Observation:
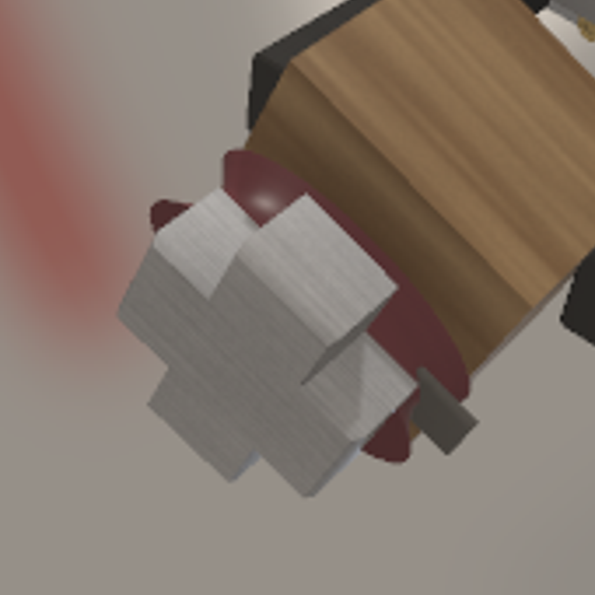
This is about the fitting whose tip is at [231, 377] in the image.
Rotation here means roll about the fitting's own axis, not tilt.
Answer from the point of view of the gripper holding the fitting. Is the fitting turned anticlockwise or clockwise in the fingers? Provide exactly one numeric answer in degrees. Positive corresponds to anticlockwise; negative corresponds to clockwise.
19.6
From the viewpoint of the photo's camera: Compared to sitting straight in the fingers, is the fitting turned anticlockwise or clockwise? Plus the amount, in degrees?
clockwise, 19.6 degrees
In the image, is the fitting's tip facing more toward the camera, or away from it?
toward
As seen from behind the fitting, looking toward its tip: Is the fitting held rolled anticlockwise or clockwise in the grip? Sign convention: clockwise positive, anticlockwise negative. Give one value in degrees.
-19.6
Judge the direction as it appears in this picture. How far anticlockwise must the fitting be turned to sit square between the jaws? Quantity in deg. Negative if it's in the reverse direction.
19.6
